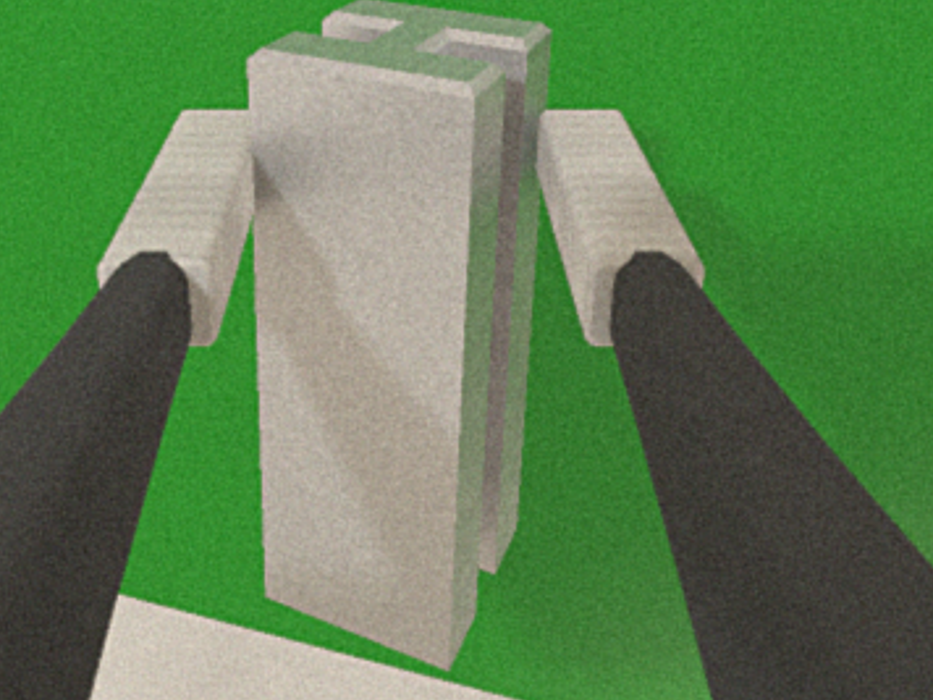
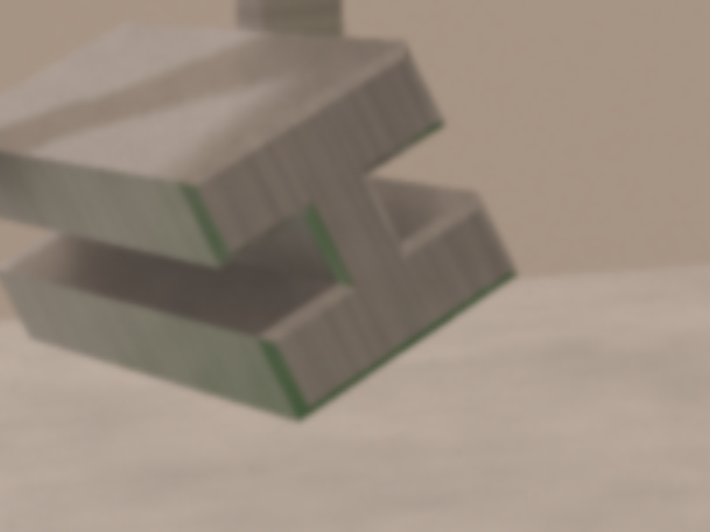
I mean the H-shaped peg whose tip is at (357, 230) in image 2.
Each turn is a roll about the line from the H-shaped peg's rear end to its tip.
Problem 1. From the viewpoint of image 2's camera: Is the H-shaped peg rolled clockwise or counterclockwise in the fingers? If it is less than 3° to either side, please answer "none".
Counterclockwise
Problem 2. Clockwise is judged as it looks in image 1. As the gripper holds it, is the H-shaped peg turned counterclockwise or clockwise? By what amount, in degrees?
Clockwise, 25°
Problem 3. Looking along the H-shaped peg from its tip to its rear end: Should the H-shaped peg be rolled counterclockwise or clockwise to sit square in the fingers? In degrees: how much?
Clockwise, 25°
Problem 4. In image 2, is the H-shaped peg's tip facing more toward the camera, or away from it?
Toward
